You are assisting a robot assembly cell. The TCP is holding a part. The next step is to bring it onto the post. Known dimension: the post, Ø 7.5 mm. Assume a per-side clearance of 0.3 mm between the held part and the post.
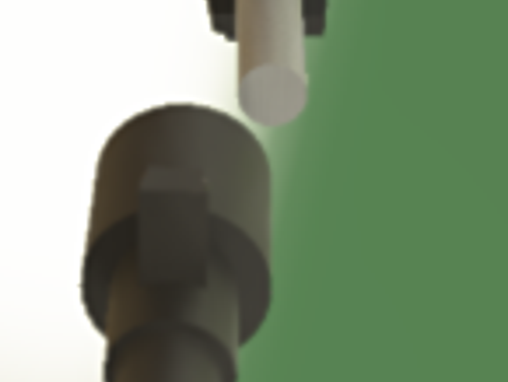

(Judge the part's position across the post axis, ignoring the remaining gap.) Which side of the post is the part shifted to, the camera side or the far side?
The far side, 7 mm.
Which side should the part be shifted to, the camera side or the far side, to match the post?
The camera side, 7 mm.
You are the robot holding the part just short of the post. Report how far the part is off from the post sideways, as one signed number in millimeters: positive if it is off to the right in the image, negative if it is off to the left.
-10 mm
